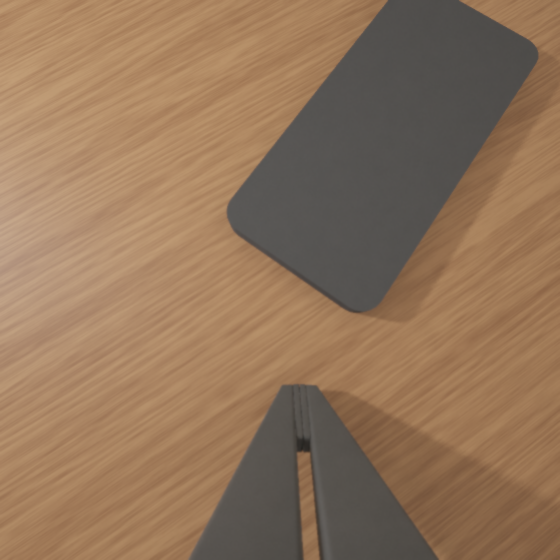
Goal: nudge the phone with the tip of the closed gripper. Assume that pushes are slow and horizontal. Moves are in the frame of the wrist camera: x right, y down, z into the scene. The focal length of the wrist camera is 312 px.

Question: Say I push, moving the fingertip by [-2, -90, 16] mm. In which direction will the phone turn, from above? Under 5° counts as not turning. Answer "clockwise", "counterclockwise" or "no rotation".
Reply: clockwise

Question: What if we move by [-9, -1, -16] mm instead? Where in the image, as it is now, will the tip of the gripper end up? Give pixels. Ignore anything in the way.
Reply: [276, 403]
